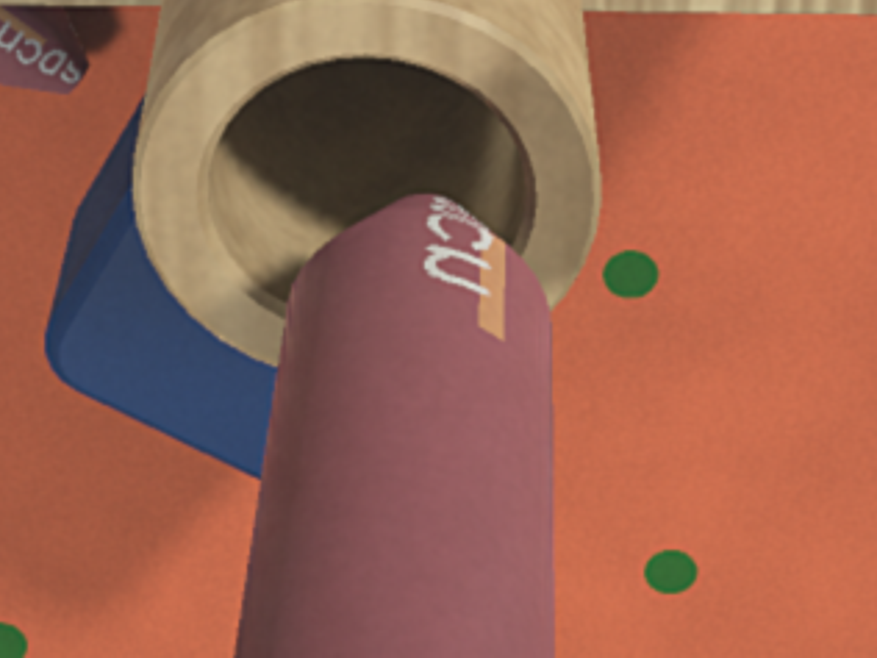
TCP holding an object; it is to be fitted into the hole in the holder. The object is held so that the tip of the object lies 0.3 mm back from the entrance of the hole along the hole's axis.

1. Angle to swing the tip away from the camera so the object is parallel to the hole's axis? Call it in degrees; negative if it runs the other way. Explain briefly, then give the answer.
If it were straight, the object would be seen about 36° from end-on
It's seen about 34° from end-on
Its tail end leans 36 - 34 = 2° toward the camera, so its tip points away from the camera
=> -2
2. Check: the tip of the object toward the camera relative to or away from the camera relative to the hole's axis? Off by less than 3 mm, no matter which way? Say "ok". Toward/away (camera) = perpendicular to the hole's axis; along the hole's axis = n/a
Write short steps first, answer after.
Tip at (425, 235), hole at (366, 199)
Gap along the axis ≈ 0.3 mm
Pushed straight in, it lands at (425, 232)
Its miss has a component of 31.7 px away from the camera
Scale that way ≈ 17.02 px/mm
Offset = 31.7 / 17.02 = 1.9 mm
=> ok
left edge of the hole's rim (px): (206, 196)
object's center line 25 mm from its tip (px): (399, 594)
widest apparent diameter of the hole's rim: 319 px
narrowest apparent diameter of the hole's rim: 264 px
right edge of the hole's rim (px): (525, 202)
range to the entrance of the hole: 12.8 cm
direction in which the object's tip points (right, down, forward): [0.08, -0.36, 0.93]
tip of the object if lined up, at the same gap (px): (366, 203)
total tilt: 3°
